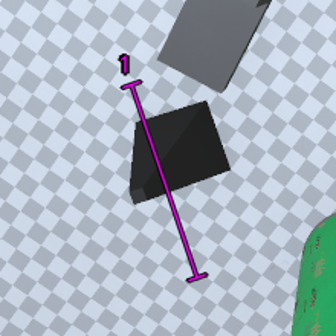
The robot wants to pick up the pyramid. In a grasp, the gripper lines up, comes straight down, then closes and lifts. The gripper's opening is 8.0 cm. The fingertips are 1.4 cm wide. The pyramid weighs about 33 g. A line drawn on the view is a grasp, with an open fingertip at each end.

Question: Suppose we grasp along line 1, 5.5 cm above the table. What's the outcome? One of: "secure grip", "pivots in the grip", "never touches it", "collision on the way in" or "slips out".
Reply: secure grip
